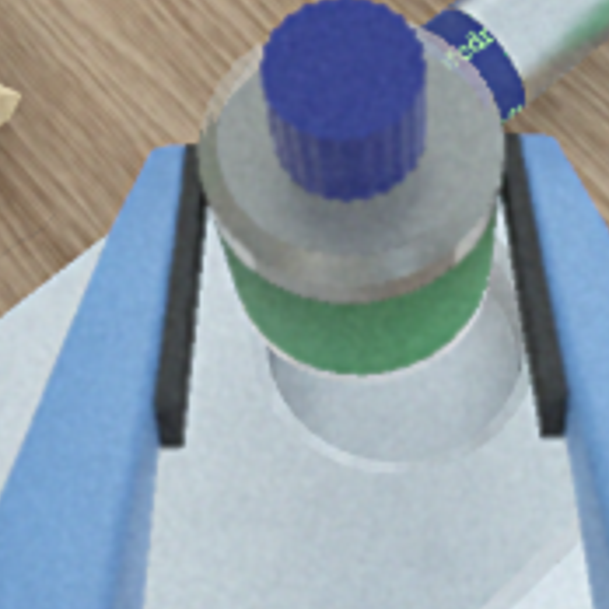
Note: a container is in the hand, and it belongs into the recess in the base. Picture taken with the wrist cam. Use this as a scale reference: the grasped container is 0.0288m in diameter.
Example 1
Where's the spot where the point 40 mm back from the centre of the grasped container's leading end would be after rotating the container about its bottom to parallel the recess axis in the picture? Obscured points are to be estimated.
(345, 90)

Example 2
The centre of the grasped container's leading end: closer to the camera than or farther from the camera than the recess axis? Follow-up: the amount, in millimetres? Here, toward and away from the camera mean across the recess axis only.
closer, 4.6 mm

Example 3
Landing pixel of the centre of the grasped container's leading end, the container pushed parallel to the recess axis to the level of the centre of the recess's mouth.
(371, 362)

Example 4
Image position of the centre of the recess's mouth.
(394, 328)

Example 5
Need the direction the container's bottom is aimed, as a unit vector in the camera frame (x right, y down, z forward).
[0.06, 0.48, 0.88]

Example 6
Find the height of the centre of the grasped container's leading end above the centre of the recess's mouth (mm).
33.7 mm

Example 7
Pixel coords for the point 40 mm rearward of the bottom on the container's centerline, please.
(344, 90)

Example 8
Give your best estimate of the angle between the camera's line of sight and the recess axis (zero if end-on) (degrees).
20°

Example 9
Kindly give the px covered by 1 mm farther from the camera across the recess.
7.0

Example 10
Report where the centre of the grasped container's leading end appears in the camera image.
(362, 266)

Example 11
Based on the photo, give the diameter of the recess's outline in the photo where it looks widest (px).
261 px

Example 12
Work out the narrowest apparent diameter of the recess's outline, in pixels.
246 px
